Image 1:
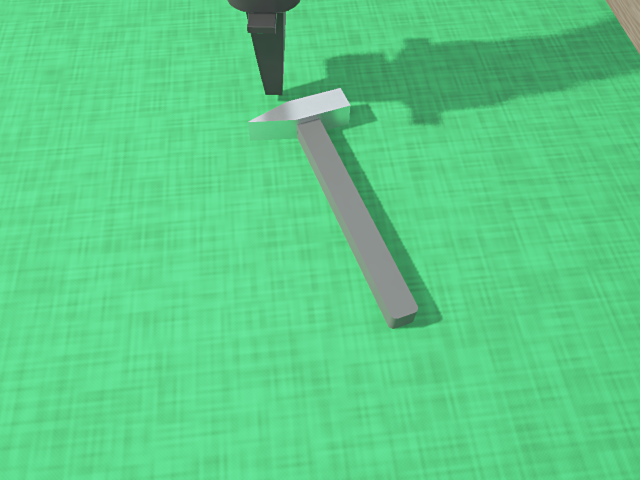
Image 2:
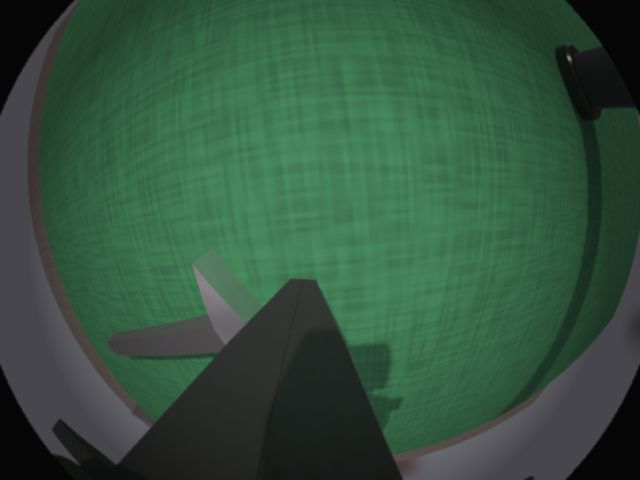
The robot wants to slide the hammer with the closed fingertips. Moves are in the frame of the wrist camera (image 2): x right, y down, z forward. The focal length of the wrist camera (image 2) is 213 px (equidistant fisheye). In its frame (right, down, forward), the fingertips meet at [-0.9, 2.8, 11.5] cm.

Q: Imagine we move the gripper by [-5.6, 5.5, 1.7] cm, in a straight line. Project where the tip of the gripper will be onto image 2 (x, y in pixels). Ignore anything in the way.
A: [230, 352]

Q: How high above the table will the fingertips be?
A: 0.9 cm

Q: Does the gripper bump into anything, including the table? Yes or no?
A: Yes
